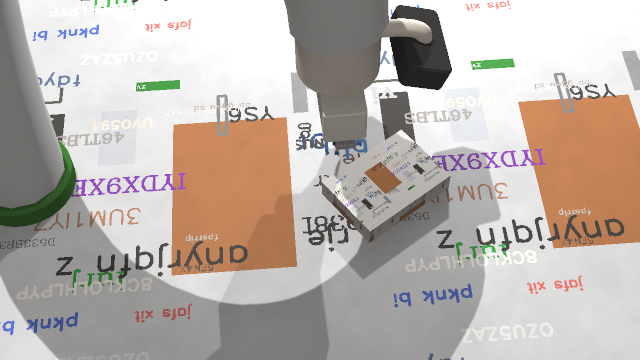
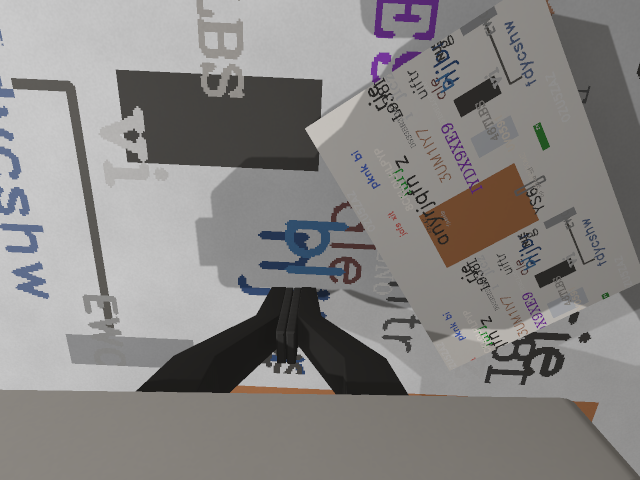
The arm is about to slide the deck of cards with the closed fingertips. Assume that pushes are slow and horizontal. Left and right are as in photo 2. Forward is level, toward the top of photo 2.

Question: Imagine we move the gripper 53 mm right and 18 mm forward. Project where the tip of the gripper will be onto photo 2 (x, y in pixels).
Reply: (456, 251)

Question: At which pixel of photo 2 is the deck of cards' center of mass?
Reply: (473, 202)

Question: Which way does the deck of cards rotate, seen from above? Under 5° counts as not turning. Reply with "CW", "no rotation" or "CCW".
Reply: CCW
